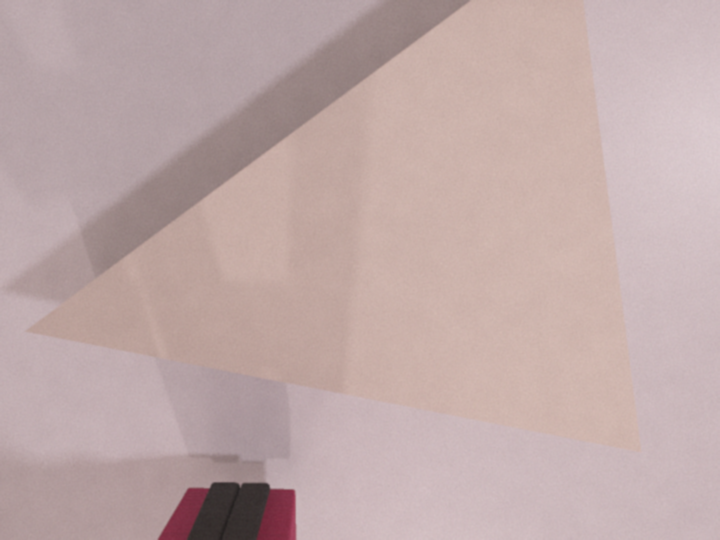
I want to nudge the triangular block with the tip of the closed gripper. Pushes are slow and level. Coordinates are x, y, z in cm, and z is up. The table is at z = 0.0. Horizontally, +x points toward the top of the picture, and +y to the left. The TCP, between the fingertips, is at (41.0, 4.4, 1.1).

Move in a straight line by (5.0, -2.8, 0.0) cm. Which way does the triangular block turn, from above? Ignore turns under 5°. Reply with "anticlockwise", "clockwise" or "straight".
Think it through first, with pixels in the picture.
The push goes from (242, 516) to (390, 257).
In the picture, it goes mostly up.
The center of mass is at (403, 237).
The push's line passes through the center of mass.
Pushing up, through the center of mass, slides it with almost no turn.
Answer: straight
